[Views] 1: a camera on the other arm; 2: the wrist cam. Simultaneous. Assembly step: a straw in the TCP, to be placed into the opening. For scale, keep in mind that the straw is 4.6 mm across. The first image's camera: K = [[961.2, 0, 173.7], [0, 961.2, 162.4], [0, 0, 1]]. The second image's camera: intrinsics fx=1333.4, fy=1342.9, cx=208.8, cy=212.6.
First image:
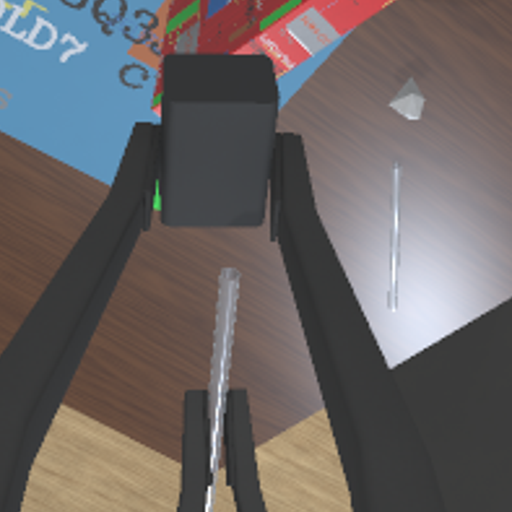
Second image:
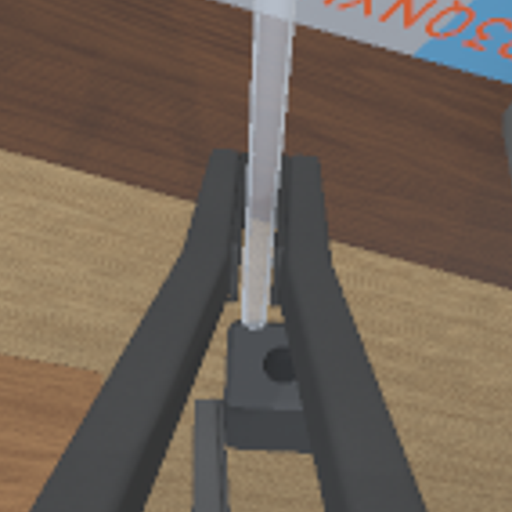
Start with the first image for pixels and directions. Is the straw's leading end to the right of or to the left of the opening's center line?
right

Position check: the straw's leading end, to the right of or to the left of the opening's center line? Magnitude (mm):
right, 6.0 mm

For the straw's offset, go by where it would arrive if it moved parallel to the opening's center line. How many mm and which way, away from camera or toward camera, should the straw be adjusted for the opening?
2.1 mm toward the camera.

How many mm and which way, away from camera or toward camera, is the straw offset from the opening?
2.1 mm away from the camera.
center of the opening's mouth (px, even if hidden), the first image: [209, 205]
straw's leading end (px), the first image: [230, 273]
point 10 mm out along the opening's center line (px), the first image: [207, 239]
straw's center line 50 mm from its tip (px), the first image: [216, 407]
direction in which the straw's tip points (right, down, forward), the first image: [0.04, -0.79, -0.62]
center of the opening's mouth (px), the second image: [282, 365]
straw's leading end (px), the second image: [253, 317]
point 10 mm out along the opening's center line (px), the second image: [285, 348]
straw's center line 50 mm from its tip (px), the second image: [261, 199]
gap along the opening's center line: 22.2 mm
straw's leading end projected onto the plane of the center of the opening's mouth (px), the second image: [251, 357]
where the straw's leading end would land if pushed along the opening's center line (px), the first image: [237, 201]
